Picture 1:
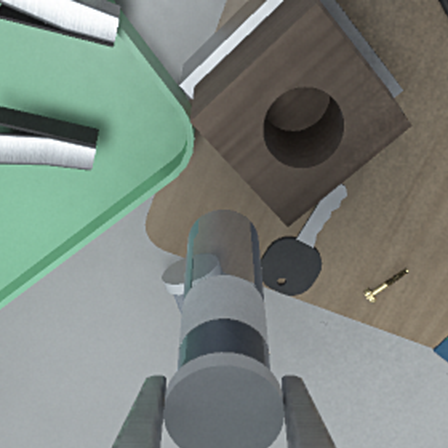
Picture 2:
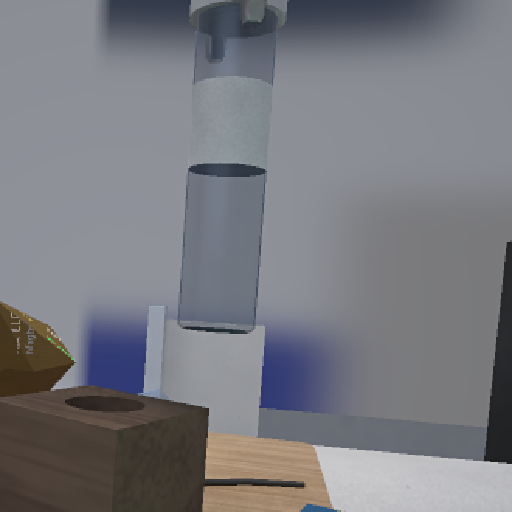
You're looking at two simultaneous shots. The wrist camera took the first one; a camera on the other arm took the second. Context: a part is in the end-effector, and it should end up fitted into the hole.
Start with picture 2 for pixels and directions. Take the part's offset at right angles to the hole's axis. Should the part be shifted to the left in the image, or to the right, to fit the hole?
It should be shifted to the left.
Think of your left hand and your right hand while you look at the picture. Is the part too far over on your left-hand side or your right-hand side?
It's too far over on the right-hand side.
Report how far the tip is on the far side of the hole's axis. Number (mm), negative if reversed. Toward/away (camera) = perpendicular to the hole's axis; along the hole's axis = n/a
-18.4
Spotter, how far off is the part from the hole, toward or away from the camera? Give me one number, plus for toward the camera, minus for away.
+18.4 mm
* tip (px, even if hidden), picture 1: [223, 241]
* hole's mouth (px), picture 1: [303, 128]
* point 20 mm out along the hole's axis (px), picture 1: [309, 149]
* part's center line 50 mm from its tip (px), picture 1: [223, 324]
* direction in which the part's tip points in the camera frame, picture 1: [0.00, -0.56, 0.83]
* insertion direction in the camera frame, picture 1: [0.00, -0.56, 0.83]
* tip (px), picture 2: [215, 330]
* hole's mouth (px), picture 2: [105, 403]
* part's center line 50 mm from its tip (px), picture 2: [228, 148]
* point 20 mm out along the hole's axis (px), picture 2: [108, 340]
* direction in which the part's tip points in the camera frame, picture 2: [-0.06, 1.00, 0.08]
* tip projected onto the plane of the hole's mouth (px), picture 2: [208, 423]
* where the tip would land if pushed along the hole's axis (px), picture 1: [223, 208]
